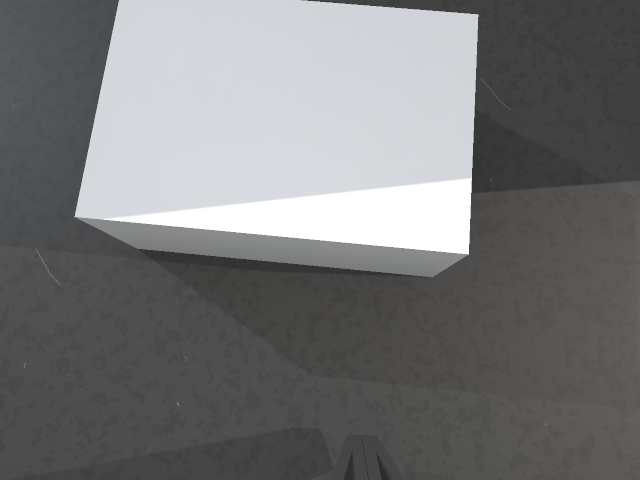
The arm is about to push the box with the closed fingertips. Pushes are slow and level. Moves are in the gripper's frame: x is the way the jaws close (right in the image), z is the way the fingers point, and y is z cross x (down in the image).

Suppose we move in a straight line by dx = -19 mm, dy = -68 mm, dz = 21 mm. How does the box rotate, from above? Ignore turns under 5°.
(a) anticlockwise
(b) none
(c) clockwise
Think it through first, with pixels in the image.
The push goes from (360, 455) to (298, 196).
In the image, it goes mostly up.
The center of mass is at (290, 143). Projected to the push's height, it's at (292, 156).
The push's line passes through the center of mass.
Pushing up, through the center of mass, slides it with almost no turn.
Answer: b
